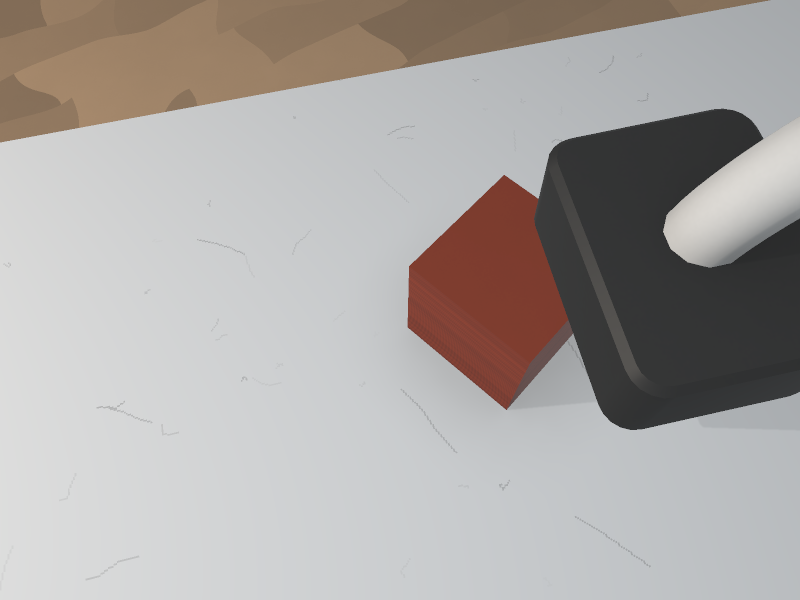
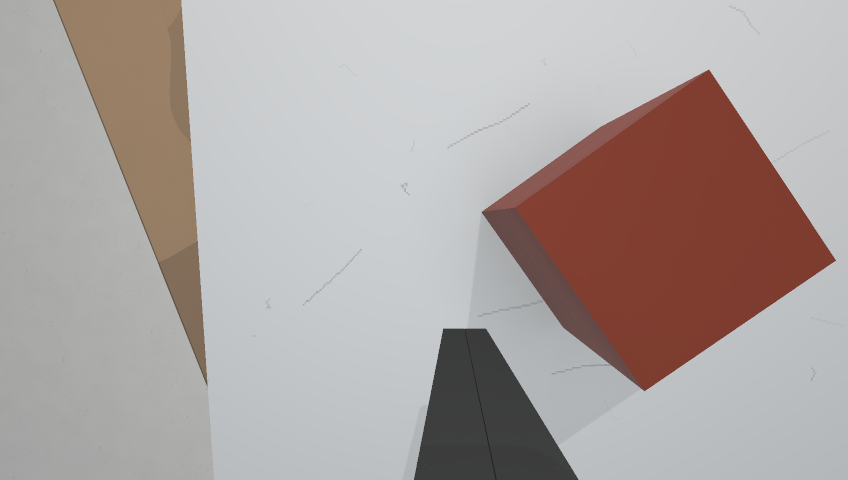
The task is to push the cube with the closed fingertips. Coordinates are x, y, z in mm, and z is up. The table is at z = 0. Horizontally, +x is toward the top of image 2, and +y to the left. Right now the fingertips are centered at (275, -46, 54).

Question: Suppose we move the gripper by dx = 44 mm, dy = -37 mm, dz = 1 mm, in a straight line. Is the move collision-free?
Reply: No
